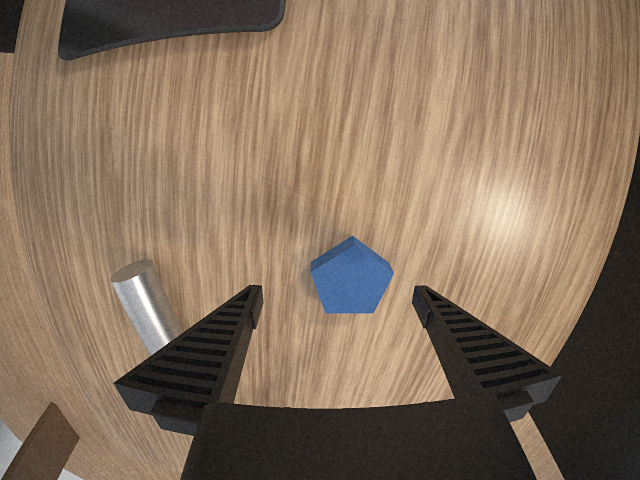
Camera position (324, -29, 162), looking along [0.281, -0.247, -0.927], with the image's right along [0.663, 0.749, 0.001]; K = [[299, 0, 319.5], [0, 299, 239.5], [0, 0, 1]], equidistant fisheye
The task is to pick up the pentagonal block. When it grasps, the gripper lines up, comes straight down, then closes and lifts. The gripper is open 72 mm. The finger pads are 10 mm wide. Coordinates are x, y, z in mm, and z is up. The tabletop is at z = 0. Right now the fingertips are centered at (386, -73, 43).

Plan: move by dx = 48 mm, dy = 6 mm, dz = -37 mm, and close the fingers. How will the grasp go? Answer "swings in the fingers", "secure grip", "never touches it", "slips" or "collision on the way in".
collision on the way in

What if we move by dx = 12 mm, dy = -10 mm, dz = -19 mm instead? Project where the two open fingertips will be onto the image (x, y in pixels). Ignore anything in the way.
(270, 299) and (399, 299)

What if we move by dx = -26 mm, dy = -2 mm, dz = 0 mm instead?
(220, 258) and (379, 260)

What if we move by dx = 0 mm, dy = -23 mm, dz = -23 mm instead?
(242, 294) and (368, 296)

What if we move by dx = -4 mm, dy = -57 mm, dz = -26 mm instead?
(205, 315) and (319, 320)

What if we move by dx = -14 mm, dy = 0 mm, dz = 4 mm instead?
(239, 278) and (399, 279)

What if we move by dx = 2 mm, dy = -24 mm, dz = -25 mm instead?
(245, 295) and (369, 297)
